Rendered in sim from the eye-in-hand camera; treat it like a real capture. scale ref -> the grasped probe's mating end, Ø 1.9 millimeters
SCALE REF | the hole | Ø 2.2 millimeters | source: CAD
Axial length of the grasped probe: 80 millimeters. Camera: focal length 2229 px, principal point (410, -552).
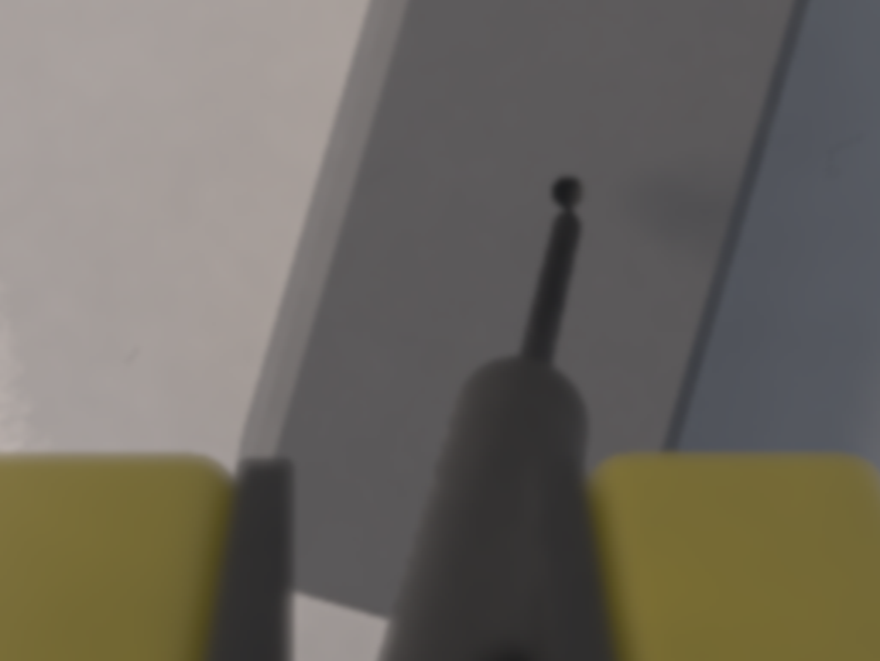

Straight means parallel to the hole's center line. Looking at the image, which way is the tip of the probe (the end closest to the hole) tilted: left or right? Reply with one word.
right
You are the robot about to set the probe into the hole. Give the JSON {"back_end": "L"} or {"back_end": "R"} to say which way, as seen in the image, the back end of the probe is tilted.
{"back_end": "L"}
